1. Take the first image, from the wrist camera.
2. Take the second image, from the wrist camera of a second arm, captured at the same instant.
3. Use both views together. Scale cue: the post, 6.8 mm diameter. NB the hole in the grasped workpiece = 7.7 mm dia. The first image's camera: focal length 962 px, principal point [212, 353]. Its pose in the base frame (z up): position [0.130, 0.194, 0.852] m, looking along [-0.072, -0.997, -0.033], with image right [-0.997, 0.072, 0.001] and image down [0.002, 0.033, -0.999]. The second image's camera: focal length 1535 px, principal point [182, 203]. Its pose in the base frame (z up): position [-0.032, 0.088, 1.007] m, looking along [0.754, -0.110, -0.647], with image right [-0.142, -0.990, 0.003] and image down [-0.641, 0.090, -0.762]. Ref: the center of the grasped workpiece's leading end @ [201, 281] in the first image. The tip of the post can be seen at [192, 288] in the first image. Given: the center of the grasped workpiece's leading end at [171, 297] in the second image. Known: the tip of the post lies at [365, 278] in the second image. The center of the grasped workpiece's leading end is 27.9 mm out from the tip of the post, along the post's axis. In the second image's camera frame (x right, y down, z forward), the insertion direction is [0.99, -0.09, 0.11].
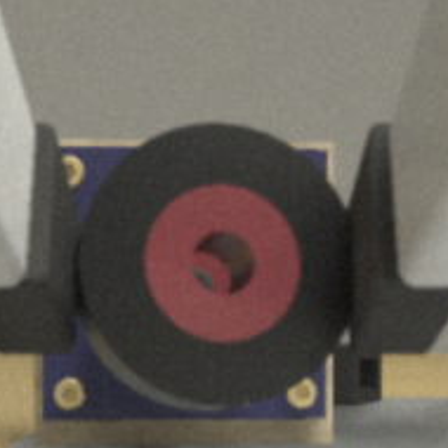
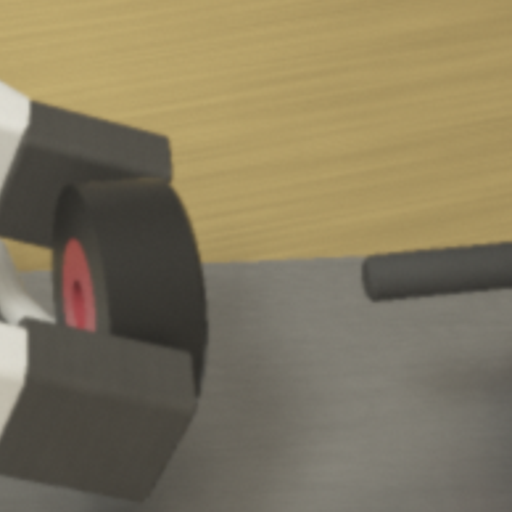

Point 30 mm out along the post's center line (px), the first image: [204, 279]
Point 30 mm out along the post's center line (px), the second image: [157, 299]
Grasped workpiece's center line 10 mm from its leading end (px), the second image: [103, 304]
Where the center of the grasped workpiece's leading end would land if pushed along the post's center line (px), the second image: [365, 278]
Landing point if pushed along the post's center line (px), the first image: [191, 288]
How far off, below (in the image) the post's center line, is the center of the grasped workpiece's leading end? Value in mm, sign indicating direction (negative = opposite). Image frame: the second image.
-0.1
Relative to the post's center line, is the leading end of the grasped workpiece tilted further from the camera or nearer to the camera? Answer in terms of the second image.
Further
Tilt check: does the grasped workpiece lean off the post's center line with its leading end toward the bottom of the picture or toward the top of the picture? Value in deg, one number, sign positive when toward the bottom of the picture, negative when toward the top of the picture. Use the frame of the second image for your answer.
0
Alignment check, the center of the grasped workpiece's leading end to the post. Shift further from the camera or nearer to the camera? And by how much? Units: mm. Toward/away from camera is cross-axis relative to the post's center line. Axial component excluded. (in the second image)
Nearer, 0.2 mm
